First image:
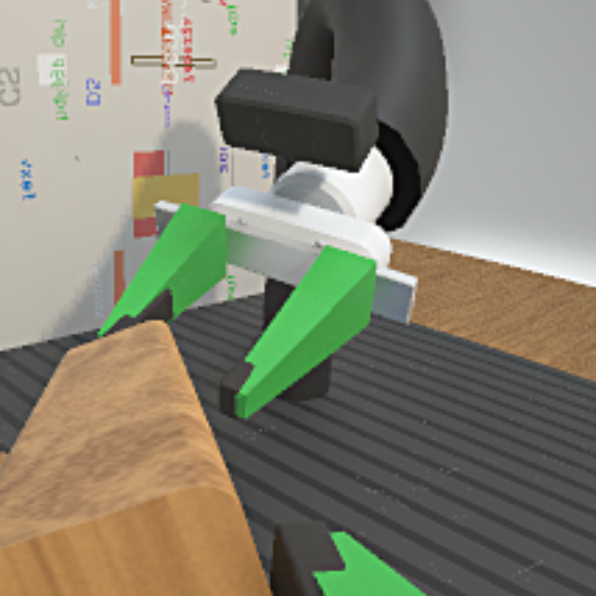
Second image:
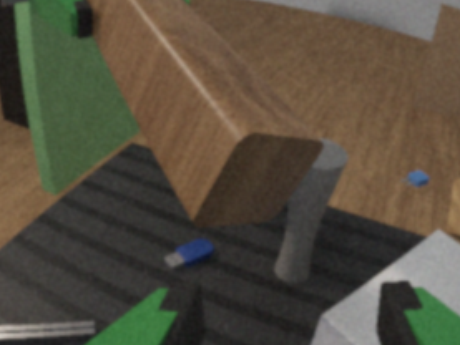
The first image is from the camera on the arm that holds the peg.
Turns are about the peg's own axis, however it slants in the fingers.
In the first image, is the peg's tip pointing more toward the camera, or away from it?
away
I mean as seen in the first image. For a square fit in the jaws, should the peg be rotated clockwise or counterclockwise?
clockwise
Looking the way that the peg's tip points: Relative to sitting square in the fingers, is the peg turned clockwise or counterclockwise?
counterclockwise
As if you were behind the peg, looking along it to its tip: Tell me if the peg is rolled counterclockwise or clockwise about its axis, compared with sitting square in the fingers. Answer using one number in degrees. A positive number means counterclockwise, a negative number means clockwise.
+20
